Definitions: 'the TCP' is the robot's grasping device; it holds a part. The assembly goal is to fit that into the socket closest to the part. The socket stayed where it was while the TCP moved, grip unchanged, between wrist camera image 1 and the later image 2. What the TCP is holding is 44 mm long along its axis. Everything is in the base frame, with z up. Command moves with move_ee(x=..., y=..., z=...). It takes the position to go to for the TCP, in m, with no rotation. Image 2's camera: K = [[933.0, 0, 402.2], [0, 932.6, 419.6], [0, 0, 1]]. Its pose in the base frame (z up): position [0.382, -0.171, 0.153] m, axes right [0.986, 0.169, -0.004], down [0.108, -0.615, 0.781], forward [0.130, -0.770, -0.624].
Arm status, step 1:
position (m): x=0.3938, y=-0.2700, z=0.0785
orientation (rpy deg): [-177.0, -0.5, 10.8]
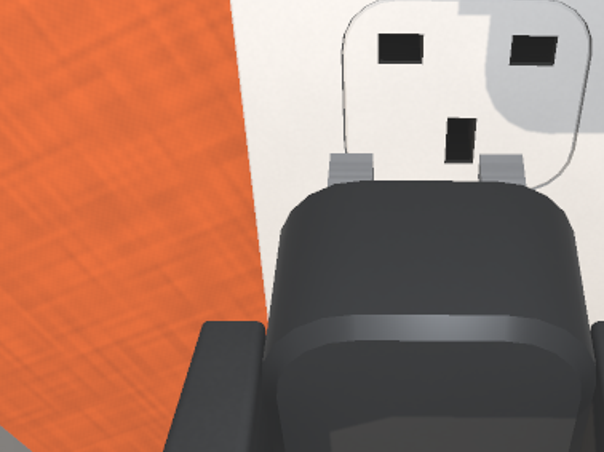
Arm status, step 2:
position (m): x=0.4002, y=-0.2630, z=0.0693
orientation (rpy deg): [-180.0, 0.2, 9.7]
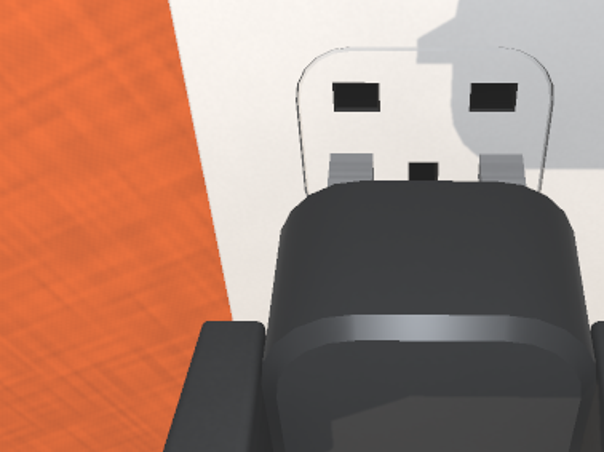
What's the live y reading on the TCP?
-0.2630

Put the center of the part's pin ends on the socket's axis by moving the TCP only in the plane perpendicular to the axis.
move_ee(x=0.4002, y=-0.2630, z=0.0693)

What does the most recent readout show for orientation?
[-180.0, 0.2, 9.7]

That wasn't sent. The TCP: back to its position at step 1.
move_ee(x=0.3938, y=-0.2700, z=0.0785)
